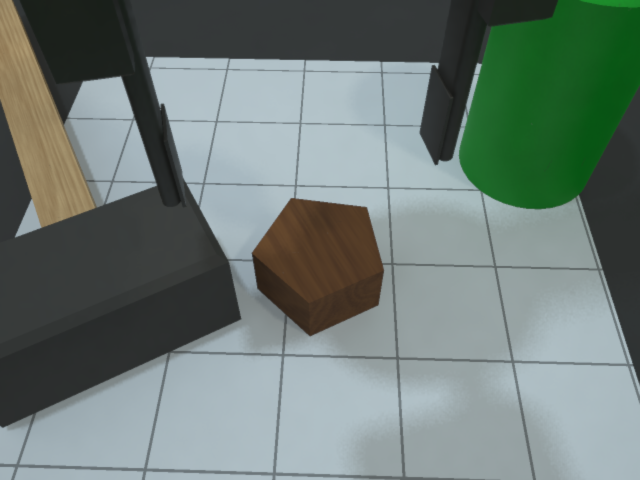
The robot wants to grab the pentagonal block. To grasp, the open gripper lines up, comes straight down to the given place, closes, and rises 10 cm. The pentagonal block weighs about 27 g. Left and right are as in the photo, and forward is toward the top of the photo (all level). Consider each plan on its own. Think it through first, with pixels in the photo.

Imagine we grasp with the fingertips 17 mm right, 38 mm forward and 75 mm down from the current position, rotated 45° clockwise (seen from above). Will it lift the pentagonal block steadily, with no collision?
Open fingertips: (283, 193) and (427, 262)
Their height above the table: 10 mm
Way in: clear.
The fingers overlap it by 16 mm from their tips.
They meet a corner or a slope.
That's too steep for friction to hold.
Answer: No.

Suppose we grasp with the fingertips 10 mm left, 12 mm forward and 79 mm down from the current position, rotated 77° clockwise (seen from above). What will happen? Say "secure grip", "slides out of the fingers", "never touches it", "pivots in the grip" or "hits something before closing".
Open fingertips: (255, 219) and (327, 352)
Their height above the table: 7 mm
Way in: clear.
The fingers overlap it by 19 mm from their tips.
Width at the pads: 42 mm
Once gripped, the pads press on it about 20° from head-on.
Weight: about 27 g
Center of mass: (320, 263), 15 mm horizontally from the middle of where it's gripped
The pads can hold that.
Answer: secure grip

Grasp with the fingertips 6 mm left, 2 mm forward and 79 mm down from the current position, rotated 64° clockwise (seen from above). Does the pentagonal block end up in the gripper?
Open fingertips: (245, 246) and (355, 367)
Their height above the table: 6 mm
Way in: clear.
The fingers overlap it by 20 mm from their tips.
Width at the pads: 38 mm
Once gripped, the pads press on it about 20° from head-on.
Weight: about 27 g
Center of mass: (320, 263), 18 mm horizontally from the middle of where it's gripped
The pads can hold that.
Answer: Yes

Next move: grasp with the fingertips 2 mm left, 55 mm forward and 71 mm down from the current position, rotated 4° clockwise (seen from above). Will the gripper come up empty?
Open fingertips: (226, 199) and (386, 181)
Their height above the table: 14 mm
Way in: clear.
Between the pads: nothing. They close 7 mm to the side of it.
Answer: Yes.

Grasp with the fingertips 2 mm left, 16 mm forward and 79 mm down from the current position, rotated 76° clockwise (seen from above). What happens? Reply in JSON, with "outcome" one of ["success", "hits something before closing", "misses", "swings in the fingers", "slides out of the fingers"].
Open fingertips: (271, 212) and (346, 342)
Their height above the table: 7 mm
Way in: clear.
The fingers overlap it by 19 mm from their tips.
Width at the pads: 48 mm
Once gripped, the pads press on it head-on.
Weight: about 27 g
Center of mass: (320, 263), 6 mm horizontally from the middle of where it's gripped
The pads can hold that.
Answer: {"outcome": "success"}

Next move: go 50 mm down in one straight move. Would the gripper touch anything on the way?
Path of the gripper's tip: (309, 168) to (310, 266)
Height above the table: 85 mm to 35 mm
After 40 mm, a finger hits the mallet at (203, 251).
Answer: Yes.
